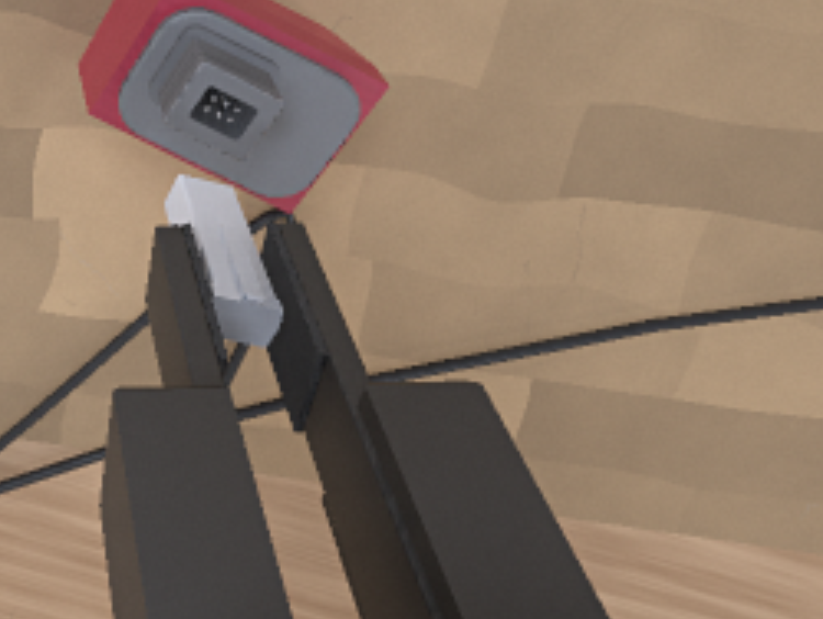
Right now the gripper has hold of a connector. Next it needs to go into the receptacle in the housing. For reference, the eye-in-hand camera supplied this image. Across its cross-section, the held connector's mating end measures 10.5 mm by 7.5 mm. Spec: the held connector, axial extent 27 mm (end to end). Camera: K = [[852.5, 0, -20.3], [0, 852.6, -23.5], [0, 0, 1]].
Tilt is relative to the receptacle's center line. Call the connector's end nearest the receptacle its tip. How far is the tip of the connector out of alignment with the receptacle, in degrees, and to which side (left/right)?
3 degrees, left
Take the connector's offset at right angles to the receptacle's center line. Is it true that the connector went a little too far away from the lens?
Yes
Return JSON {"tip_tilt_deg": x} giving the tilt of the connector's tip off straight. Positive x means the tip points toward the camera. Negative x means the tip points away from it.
{"tip_tilt_deg": 9}
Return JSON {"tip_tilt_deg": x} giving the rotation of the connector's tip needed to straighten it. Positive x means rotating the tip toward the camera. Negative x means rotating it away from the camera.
{"tip_tilt_deg": -9}
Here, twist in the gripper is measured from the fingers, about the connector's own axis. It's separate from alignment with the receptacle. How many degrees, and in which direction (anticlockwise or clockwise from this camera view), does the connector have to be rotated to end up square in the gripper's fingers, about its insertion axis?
18°, anticlockwise
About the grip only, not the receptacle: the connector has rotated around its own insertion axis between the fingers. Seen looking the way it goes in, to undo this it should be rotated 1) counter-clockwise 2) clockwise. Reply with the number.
1
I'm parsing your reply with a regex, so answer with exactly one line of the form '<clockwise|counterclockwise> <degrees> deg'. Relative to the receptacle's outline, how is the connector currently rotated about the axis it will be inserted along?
counterclockwise 9 deg
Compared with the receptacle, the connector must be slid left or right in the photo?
Right
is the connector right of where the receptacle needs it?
no
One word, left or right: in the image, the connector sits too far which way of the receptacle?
left
